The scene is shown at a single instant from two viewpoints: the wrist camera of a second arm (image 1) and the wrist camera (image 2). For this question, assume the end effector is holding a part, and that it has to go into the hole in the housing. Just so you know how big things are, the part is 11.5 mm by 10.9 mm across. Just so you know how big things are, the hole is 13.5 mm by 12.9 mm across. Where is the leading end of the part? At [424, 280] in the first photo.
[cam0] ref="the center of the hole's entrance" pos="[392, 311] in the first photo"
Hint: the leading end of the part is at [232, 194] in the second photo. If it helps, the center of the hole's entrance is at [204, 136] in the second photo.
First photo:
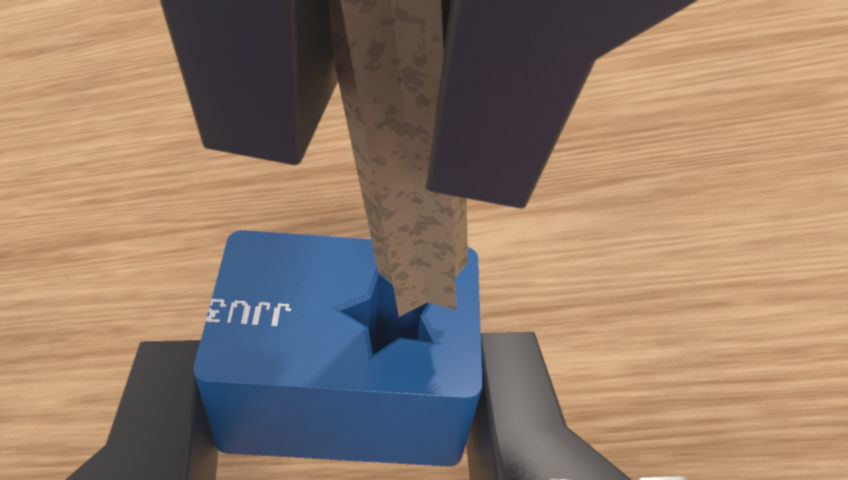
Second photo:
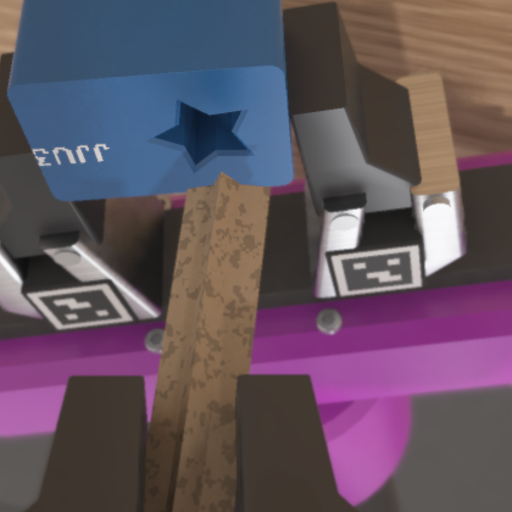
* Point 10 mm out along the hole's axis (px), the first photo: [396, 265]
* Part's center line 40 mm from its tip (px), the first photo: [394, 24]
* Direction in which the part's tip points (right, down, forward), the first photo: [0.06, 0.57, 0.82]
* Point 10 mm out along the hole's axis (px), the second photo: [203, 193]
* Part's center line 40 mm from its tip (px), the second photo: [192, 490]
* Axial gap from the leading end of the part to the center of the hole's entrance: 9 mm
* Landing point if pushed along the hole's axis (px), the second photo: [231, 141]
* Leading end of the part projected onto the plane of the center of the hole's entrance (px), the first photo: [418, 322]
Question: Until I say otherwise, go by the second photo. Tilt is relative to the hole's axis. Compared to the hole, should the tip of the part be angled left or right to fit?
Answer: Left.
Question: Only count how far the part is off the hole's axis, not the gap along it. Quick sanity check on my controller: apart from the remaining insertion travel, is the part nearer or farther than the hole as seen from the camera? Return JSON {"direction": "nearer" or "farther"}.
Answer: {"direction": "farther"}
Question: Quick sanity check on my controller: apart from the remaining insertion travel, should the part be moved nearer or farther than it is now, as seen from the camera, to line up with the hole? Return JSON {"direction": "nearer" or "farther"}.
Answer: {"direction": "nearer"}
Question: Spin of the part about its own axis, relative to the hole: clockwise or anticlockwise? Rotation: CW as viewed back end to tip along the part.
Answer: Clockwise
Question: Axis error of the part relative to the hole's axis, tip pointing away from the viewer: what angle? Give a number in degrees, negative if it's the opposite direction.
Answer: -7
